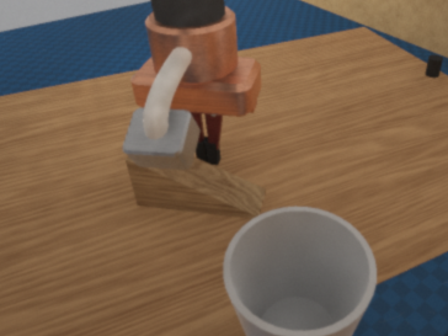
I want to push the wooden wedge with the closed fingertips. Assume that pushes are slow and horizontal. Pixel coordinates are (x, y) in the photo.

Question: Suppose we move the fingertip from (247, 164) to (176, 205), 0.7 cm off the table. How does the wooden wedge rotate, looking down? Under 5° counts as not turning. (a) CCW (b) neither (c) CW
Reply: c
